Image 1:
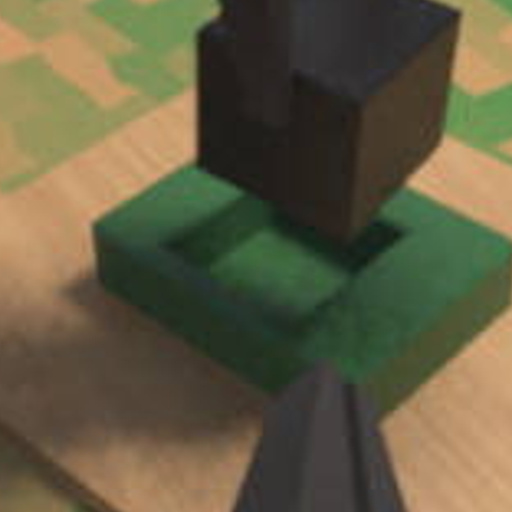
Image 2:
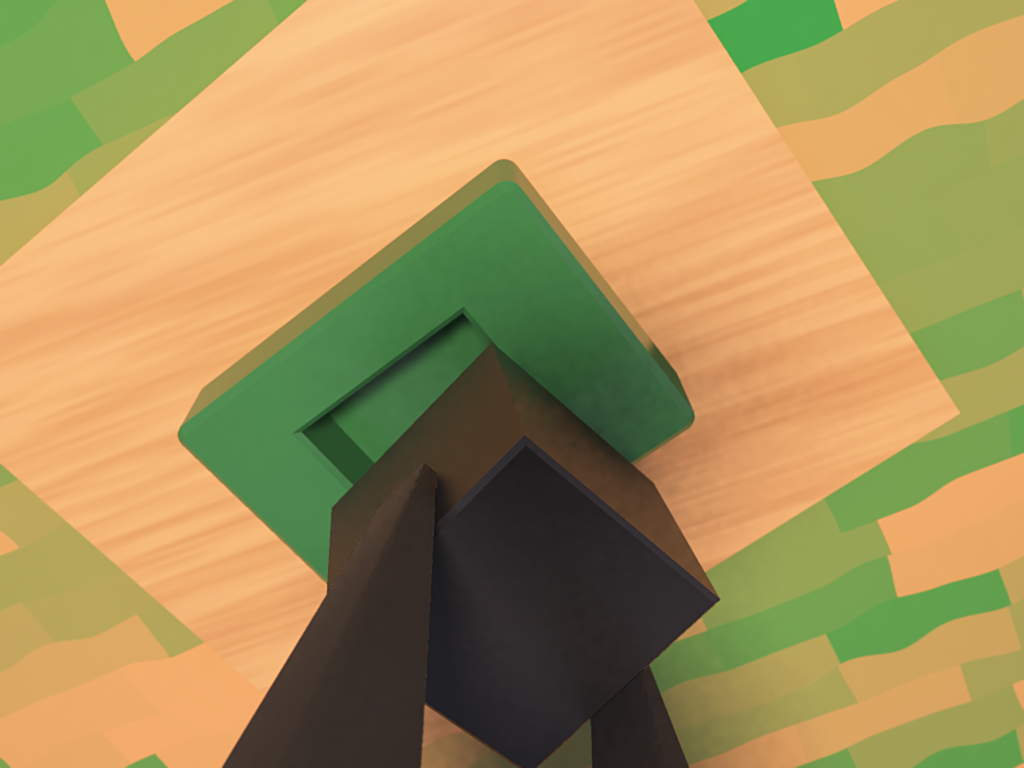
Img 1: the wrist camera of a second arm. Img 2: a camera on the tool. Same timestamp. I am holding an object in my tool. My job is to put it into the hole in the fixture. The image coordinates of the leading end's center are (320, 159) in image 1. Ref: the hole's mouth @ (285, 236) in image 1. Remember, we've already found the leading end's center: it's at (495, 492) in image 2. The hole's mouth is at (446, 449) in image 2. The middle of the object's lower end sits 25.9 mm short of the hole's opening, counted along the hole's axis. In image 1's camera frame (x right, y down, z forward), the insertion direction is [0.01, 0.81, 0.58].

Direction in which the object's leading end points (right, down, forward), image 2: [-0.13, -0.37, 0.92]

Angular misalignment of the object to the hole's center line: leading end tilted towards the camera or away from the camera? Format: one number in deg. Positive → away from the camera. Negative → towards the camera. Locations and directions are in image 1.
5

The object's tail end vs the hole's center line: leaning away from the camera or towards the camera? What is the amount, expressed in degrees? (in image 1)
5° towards
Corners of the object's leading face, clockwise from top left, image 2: (491, 346), (646, 481), (498, 623), (338, 504)

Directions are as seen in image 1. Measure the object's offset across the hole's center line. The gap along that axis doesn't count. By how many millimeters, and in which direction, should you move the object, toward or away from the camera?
7 mm away from the camera

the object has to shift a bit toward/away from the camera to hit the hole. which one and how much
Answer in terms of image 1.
away, 7 mm
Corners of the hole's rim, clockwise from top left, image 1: (163, 242), (280, 164), (407, 230), (292, 319)
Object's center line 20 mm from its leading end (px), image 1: (326, 81)
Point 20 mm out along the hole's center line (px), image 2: (443, 507)
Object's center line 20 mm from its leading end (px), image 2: (512, 559)

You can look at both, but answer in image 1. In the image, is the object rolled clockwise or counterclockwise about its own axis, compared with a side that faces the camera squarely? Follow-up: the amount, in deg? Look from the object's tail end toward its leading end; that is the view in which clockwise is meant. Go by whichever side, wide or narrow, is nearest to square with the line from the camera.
30° clockwise

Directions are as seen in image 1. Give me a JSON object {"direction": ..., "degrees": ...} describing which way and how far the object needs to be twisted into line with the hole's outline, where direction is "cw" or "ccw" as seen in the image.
{"direction": "cw", "degrees": 8}

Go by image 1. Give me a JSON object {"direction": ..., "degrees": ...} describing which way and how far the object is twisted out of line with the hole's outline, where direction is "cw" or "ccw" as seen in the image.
{"direction": "ccw", "degrees": 8}
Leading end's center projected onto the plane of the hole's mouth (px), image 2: (492, 418)
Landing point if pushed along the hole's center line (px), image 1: (321, 257)

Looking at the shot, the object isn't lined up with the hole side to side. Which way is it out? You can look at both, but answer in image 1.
Right

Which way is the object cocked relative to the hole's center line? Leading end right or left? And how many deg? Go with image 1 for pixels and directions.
4° left

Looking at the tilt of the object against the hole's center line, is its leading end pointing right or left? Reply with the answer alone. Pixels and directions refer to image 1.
Left

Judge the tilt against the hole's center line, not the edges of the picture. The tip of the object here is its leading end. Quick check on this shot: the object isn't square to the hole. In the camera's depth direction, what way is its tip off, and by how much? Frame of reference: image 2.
Away from the camera, 3°

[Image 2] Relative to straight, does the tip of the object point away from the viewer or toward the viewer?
away
